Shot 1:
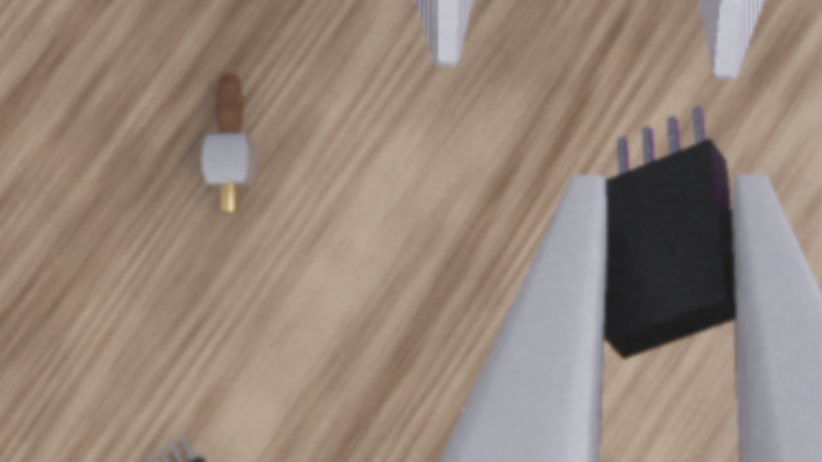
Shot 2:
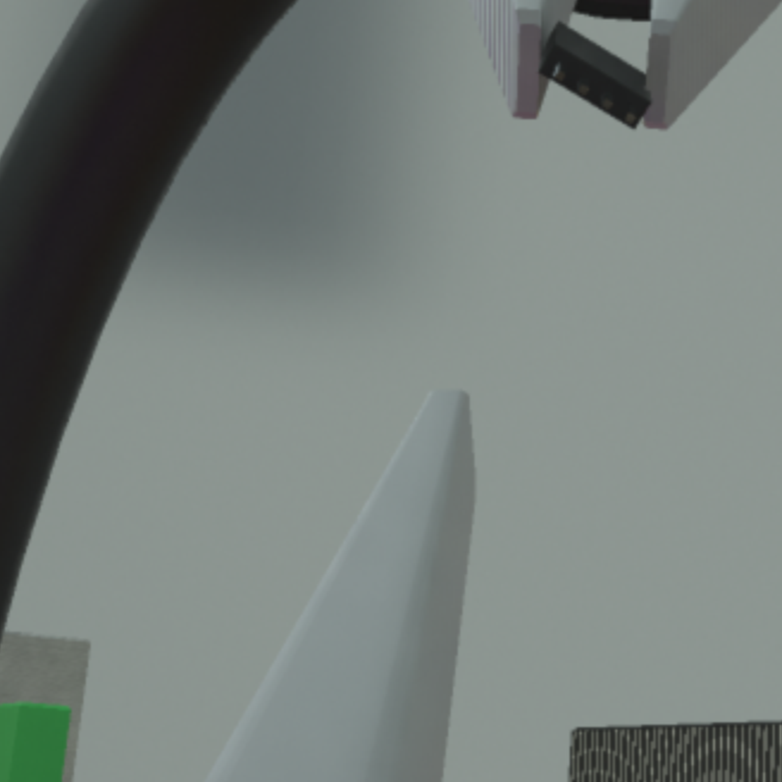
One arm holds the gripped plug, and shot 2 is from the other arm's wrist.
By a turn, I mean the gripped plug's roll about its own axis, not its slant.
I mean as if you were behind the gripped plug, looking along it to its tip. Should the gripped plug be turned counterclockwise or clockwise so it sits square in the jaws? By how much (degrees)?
clockwise, 27°
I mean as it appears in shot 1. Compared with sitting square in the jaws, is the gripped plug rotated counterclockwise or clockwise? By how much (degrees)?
counterclockwise, 27°
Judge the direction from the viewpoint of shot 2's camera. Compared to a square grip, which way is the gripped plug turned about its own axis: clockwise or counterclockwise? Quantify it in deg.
clockwise, 27°
